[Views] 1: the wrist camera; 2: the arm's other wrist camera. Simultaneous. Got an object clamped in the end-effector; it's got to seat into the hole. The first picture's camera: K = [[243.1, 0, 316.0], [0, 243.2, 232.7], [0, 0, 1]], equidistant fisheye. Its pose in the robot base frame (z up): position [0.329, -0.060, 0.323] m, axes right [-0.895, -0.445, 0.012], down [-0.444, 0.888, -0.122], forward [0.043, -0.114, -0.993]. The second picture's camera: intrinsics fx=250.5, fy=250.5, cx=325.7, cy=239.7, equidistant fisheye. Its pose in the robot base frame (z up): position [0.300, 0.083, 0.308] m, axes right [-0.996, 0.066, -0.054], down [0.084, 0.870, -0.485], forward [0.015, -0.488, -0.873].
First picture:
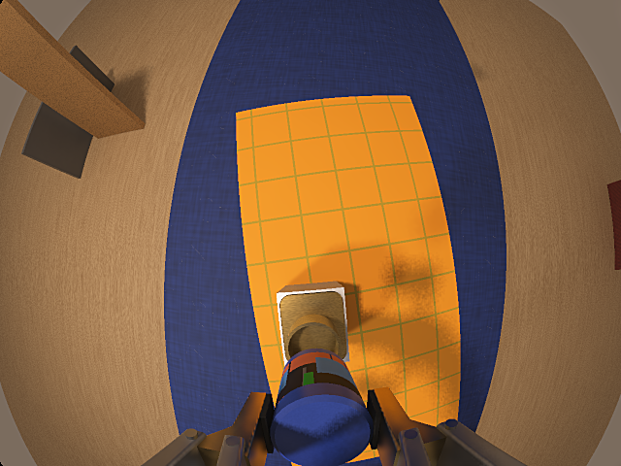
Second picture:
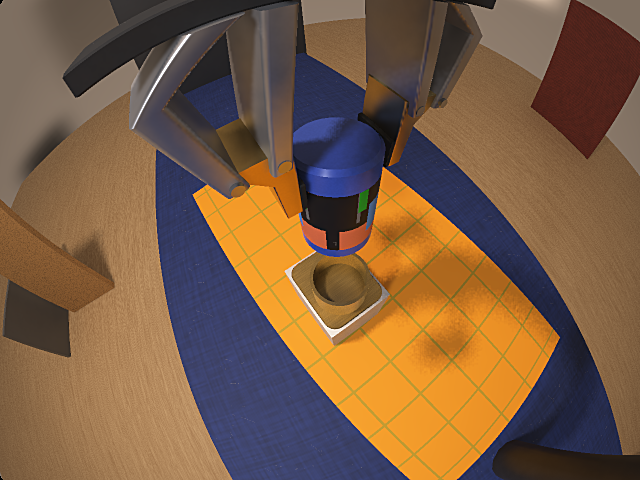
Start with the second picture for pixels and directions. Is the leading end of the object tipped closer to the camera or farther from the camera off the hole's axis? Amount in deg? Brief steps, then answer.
Leading end at (336, 228)
50 mm back along its center line: (335, 163)
If it were straight, that would be at (334, 167)
The difference has a component of 3.9 px farther from the camera
At about 1.56 px/mm, that's 3.9 / 1.56 = 2.5 mm
Its back end leans asin(2.5 / 50) = 3° that way, so its leading end points closer to the camera
Answer: closer, 3°

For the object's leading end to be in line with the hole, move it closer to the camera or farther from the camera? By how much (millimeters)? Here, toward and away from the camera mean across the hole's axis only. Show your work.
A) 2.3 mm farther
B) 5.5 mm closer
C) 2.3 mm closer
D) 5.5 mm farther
The second picture: leading end at (336, 228), hole at (339, 276)
The first picture: leading end at (315, 377), hole at (313, 349)
Let g be the gap along the axis, d the offset away from the second picture's camera, and s the offset to the right in the second picture
s ≈ -1.4 mm
In the second picture it looks 28.8 mm out along the axis: 0.35 g + 0.94 d + 0.01 s = 28.8
In the first picture it looks 18.5 mm out along the axis: 0.35 g - 0.81 d + 0.47 s = 18.5
Solving: g = 67.5 mm, d = 5.5 mm
Answer: B
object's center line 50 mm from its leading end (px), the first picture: (320, 421)
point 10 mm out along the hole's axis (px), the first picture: (313, 353)
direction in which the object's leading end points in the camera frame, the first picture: [-0.05, 0.16, 0.99]
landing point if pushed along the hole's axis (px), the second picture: (338, 270)
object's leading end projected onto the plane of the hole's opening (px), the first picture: (315, 343)
